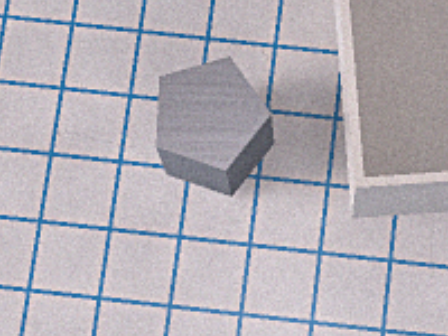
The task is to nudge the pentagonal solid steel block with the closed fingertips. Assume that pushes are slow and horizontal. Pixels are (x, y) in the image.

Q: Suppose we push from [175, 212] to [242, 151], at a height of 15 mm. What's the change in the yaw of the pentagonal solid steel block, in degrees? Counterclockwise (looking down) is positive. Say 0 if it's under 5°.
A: 45
